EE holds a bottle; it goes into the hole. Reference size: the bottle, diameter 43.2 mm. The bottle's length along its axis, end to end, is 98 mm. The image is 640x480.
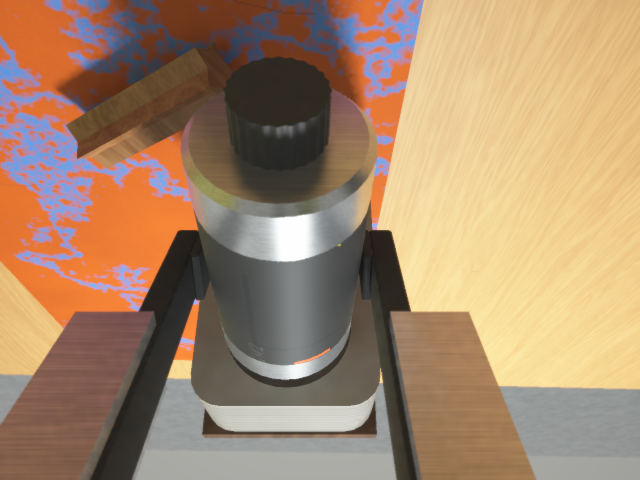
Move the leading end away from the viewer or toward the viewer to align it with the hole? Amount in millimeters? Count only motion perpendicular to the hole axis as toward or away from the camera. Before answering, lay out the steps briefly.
Leading end at [287, 321], hole at [288, 325]
Gap along the axis ≈ 10.8 mm
Pushed straight in, it lands at [288, 333]
Its miss has a component of 7.9 px toward the viewer
Scale that way ≈ 2.59 px/mm
Offset = 7.9 / 2.59 = 3.1 mm
Answer: away, 3.1 mm

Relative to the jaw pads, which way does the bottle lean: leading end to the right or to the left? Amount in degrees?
left, 2°

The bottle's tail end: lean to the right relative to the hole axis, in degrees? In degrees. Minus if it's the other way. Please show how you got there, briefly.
Leading end at [287, 321]
50 mm back along its center line: [283, 234]
If it were straight, that would be at [277, 246]
The difference has a component of 7.4 px to the right
At about 3.74 px/mm, that's 7.4 / 3.74 = 2.0 mm
Its tail end leans asin(2.0 / 50) = 2° that way, so its leading end points to the left
Answer: 2

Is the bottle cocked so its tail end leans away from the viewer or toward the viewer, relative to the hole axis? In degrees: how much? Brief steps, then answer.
If it were straight, the bottle would be seen about 24° from end-on
It's seen about 28° from end-on
Its tail end leans 28 - 24 = 4° away from the viewer, so its leading end points toward the viewer
Answer: away, 4°

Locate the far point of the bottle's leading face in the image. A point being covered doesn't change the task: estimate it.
[280, 273]

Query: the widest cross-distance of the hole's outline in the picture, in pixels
126 px

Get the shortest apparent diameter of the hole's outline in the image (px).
116 px

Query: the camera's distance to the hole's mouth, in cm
20.5 cm

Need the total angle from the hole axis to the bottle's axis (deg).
5°
